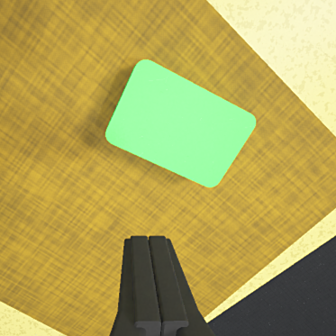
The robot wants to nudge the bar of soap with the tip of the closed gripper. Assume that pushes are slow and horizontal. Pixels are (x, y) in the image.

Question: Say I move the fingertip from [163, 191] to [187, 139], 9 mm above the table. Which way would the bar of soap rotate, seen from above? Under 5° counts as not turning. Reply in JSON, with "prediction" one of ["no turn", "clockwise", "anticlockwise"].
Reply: {"prediction": "anticlockwise"}

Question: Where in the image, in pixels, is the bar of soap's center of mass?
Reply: [176, 125]

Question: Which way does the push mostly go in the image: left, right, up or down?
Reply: up
